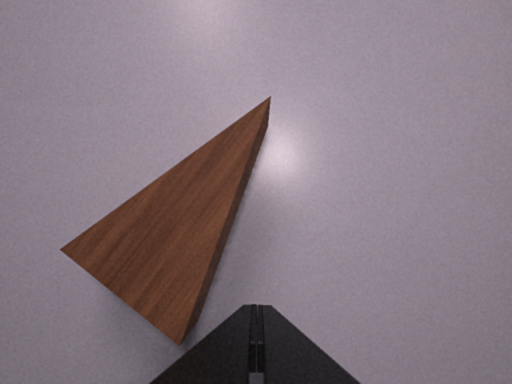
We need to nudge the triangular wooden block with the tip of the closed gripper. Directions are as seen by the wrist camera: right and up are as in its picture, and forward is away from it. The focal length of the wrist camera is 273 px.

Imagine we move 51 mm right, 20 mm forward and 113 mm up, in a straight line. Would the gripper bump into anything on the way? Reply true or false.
false

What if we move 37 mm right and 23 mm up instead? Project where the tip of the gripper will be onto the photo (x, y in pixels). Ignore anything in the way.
[336, 267]

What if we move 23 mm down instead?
[257, 364]

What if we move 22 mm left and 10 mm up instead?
[209, 295]
